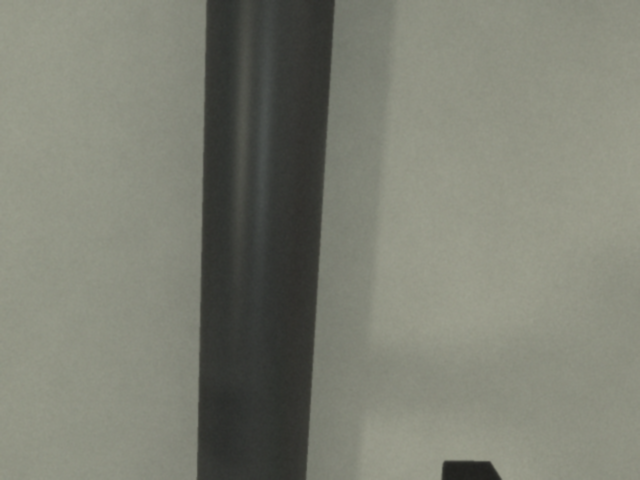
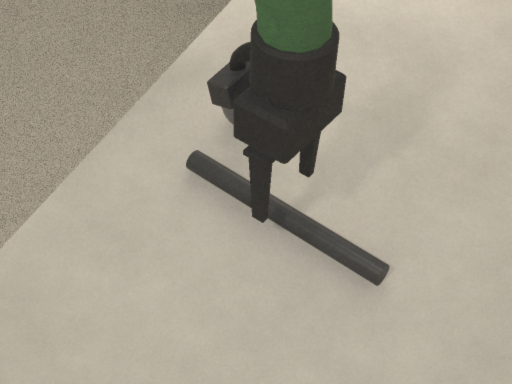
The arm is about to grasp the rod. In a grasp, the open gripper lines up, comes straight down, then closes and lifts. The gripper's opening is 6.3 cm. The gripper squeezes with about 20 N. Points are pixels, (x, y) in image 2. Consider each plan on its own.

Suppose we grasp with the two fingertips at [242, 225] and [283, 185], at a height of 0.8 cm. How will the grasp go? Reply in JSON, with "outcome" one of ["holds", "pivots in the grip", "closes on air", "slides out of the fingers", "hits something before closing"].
{"outcome": "holds"}

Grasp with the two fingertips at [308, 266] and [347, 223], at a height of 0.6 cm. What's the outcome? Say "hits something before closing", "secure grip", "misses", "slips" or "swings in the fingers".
secure grip

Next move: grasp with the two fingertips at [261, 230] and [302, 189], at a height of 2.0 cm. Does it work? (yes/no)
no
